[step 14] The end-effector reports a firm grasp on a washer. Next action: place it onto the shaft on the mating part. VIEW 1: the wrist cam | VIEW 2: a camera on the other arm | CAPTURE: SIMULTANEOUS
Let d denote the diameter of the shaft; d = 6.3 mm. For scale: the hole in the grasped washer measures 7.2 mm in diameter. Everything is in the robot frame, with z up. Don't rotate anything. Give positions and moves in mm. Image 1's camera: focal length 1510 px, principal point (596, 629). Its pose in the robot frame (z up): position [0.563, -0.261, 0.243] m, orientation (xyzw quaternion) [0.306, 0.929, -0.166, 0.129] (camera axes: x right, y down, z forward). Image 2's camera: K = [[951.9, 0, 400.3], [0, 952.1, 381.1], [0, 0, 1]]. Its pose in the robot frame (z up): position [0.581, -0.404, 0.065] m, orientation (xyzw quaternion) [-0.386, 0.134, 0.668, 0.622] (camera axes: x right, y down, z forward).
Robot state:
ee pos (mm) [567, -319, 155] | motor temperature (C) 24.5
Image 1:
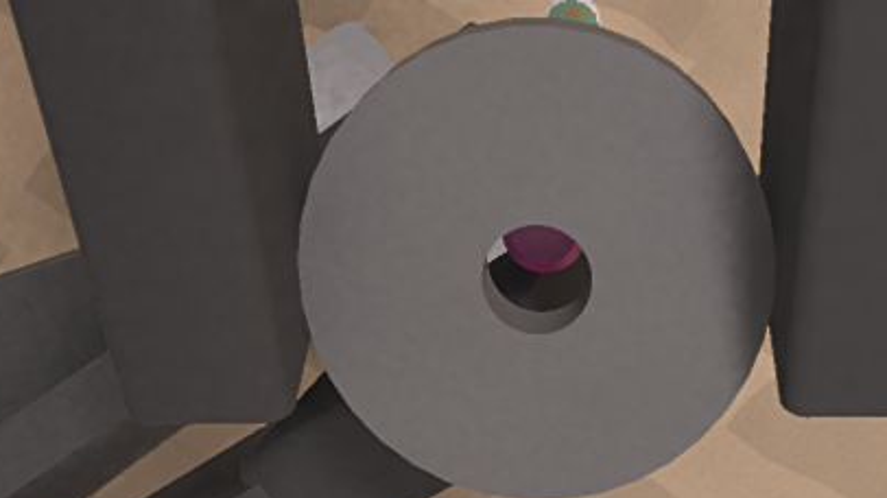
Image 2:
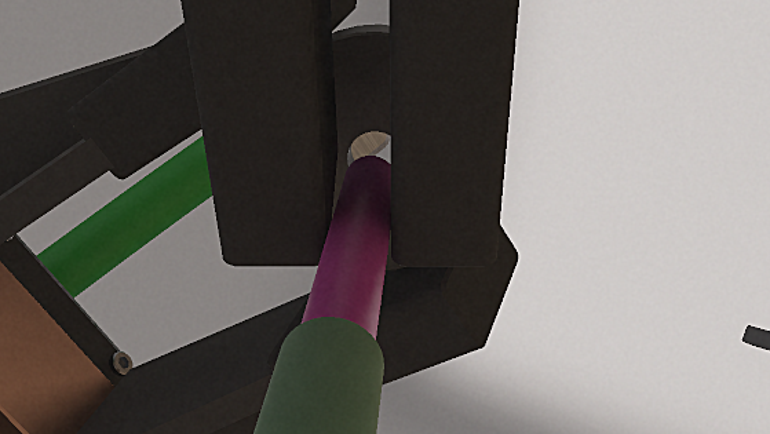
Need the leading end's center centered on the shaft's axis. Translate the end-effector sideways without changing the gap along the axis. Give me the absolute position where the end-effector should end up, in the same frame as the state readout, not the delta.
[567, -319, 155]
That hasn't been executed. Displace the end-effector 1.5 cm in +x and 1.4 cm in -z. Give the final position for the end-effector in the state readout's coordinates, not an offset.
[582, -319, 141]
